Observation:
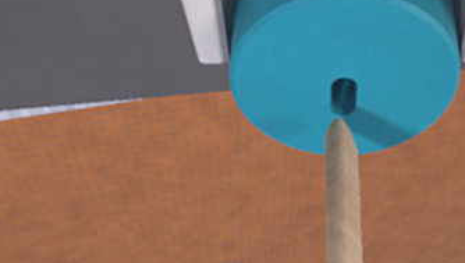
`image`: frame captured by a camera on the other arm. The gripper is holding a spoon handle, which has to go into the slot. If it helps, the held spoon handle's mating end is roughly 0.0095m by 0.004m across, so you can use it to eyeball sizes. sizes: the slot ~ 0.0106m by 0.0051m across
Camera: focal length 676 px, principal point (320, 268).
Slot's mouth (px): (343, 97)
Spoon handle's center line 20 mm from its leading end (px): (343, 214)
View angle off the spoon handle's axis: 50°
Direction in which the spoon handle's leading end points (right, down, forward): [-0.01, -0.88, 0.47]
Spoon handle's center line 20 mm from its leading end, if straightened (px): (342, 214)
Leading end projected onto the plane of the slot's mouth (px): (340, 112)

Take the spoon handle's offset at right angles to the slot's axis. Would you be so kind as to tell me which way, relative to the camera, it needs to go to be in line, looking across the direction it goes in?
Toward the camera

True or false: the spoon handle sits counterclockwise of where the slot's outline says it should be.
True.

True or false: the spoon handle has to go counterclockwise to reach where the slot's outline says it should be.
False.
